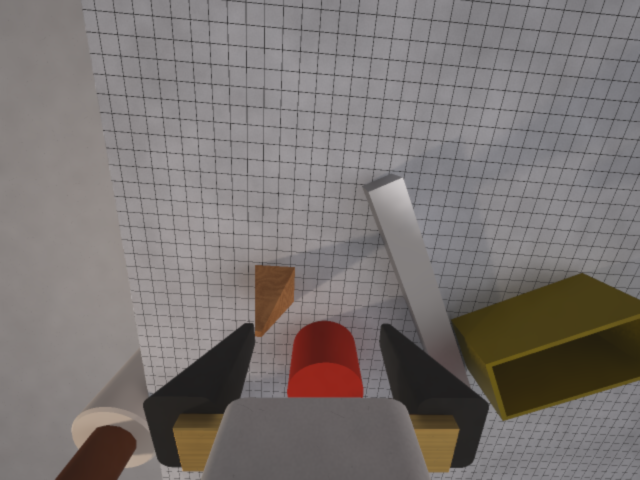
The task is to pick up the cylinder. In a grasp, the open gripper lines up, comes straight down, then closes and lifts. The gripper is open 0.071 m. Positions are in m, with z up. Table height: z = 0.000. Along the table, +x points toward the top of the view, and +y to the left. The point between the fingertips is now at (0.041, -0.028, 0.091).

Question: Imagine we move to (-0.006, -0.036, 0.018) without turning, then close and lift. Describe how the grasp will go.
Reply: A finger catches its edge, and pushes it aside.

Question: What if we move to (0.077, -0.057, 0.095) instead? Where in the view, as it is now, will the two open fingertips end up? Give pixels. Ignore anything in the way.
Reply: (305, 278) and (443, 279)

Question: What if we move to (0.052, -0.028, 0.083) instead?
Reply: (256, 308) and (378, 309)
